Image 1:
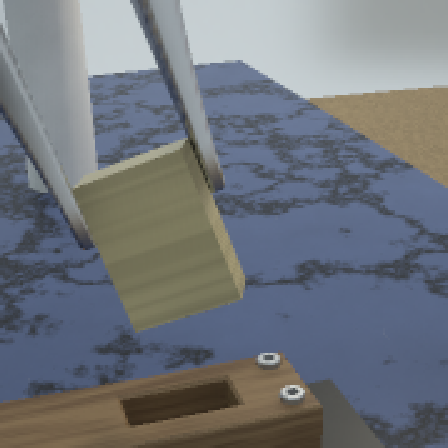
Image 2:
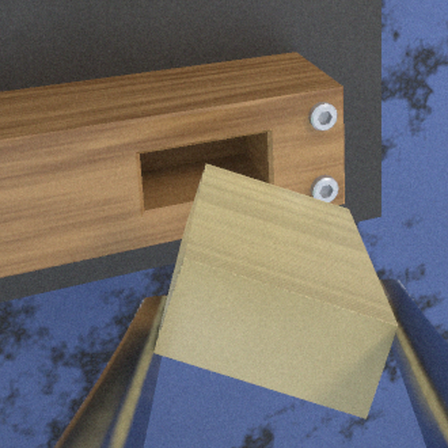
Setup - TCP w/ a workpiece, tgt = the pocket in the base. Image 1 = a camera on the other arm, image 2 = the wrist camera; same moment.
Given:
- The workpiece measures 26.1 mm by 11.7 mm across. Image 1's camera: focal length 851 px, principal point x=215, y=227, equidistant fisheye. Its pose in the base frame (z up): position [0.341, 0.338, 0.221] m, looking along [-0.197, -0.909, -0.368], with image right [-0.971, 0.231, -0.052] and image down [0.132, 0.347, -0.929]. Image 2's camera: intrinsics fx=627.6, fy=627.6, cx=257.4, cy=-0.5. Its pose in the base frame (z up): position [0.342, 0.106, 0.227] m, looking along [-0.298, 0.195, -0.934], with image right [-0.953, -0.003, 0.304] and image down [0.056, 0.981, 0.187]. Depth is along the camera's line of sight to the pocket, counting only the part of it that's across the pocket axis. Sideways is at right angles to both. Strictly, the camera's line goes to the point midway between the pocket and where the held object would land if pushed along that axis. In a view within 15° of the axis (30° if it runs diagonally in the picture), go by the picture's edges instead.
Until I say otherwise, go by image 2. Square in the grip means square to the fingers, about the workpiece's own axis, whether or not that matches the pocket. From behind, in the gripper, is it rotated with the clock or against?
with

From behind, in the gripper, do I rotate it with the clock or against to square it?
against

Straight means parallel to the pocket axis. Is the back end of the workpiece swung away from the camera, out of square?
No

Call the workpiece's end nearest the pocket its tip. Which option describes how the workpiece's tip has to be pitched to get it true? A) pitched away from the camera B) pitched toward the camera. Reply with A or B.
B

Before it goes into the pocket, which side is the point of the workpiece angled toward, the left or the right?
It's angled toward the right.

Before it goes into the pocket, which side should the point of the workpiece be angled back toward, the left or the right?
It should be angled back toward the left.

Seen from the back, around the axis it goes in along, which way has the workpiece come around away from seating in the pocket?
Clockwise

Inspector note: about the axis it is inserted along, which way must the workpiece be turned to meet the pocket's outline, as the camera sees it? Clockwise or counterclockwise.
counterclockwise
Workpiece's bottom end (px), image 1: x=191, y=306
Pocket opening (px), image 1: x=179, y=400
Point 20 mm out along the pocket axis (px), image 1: x=173, y=327
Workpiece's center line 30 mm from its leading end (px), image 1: x=141, y=188
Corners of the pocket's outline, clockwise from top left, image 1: x=119, y=397, x=225, y=377, x=240, y=403, x=129, y=425
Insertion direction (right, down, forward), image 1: [0.05, 0.93, 0.37]
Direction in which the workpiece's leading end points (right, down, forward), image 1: [0.36, 0.89, 0.26]
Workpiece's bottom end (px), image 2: x=267, y=217
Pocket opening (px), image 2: x=208, y=172
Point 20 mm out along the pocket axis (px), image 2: x=233, y=222
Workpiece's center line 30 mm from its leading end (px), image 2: x=273, y=310
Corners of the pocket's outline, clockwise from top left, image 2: x=140, y=155, x=268, y=133, x=270, y=187, x=145, y=213
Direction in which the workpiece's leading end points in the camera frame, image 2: [-0.01, -0.04, 1.00]
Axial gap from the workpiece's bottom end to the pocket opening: 23.8 mm
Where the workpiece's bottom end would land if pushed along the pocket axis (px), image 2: x=231, y=159
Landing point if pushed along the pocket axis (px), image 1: x=197, y=392

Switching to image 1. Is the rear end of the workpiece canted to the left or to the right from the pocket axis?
Left

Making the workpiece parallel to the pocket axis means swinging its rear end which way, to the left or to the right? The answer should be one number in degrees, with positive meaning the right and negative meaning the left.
+18
